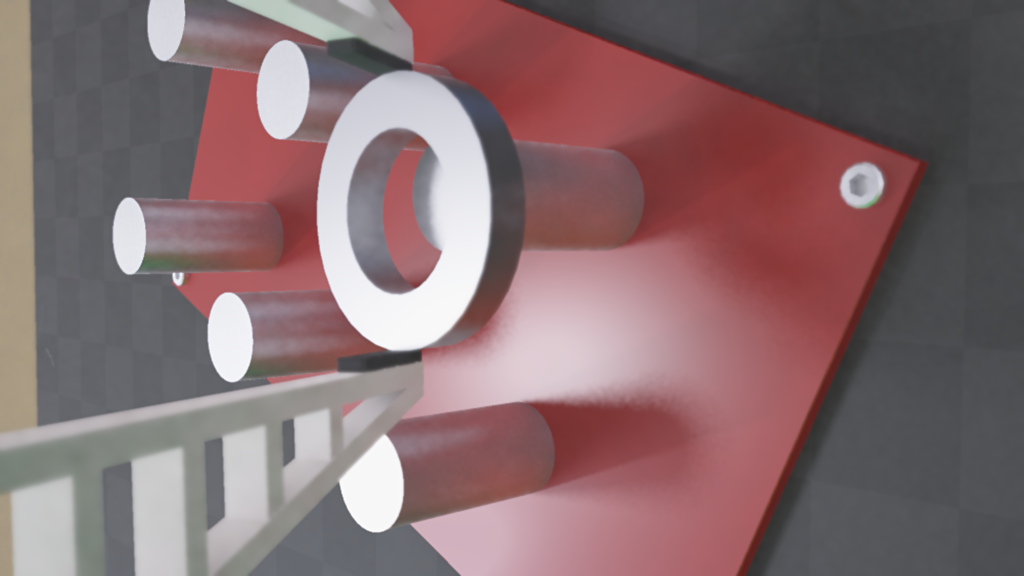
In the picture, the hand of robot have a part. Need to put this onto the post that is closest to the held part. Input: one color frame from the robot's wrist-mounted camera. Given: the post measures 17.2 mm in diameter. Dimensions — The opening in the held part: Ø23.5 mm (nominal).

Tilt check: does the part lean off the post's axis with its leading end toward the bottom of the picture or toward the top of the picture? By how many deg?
0 degrees
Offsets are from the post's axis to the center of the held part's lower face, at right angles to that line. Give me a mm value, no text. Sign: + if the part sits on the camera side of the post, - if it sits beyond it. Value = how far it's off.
-1
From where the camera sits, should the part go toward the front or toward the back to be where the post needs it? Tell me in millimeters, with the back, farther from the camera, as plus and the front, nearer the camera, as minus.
-1 mm
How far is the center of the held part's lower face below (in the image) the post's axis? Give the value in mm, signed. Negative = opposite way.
3
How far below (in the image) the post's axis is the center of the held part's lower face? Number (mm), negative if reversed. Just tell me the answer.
3
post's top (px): (449, 192)
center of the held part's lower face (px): (432, 212)
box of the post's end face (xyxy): [412, 133, 489, 251]
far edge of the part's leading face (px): (353, 208)
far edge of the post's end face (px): (412, 191)
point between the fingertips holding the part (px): (405, 213)
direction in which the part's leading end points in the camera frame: [0.71, -0.03, 0.70]
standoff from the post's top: 3 mm
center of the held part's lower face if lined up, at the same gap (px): (436, 192)
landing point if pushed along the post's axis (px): (445, 213)
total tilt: 0 degrees
